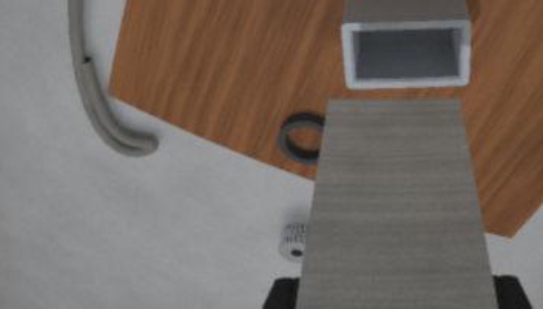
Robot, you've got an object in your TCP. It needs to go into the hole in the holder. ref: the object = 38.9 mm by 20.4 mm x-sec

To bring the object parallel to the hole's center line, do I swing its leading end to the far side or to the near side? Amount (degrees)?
1.1 degrees to the near side

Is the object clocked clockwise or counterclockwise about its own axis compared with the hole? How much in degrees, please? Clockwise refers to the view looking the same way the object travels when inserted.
1.4 degrees clockwise

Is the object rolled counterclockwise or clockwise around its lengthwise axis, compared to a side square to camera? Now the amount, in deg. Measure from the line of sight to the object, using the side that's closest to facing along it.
0.0 degrees

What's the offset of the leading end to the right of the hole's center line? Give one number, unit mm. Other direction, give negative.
-5

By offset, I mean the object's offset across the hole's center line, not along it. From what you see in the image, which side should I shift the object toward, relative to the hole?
The right

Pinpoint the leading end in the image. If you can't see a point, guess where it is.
(394, 123)

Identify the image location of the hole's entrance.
(407, 55)

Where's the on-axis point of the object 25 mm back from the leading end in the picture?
(394, 178)

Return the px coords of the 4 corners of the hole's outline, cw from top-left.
(351, 32), (461, 29), (459, 77), (355, 80)

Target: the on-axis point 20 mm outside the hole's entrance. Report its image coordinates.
(408, 86)

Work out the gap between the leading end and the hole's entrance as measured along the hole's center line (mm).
40

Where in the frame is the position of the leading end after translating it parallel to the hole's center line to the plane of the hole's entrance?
(393, 54)

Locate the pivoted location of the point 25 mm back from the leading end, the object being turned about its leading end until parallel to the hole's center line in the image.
(394, 179)
